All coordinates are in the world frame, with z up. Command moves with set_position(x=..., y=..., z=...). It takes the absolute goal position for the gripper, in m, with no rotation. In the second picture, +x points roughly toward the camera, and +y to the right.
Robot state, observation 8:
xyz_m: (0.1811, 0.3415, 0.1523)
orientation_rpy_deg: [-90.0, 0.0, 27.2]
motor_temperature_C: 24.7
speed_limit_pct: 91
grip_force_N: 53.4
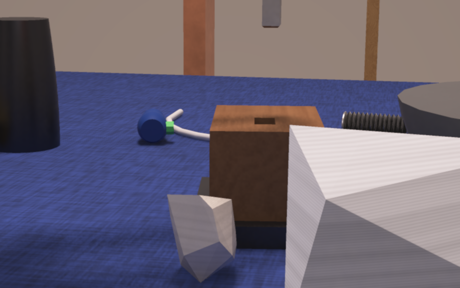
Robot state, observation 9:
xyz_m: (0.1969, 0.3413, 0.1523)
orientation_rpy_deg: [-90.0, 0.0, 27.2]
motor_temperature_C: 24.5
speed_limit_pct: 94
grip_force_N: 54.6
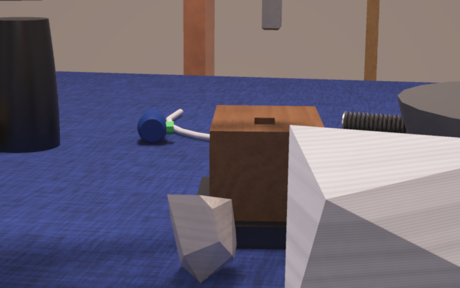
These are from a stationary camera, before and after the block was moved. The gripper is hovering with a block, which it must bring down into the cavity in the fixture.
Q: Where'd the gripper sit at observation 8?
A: (0.1811, 0.3415, 0.1523)
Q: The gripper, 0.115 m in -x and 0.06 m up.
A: set_position(x=0.0819, y=0.3413, z=0.2123)
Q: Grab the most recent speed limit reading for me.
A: 94%
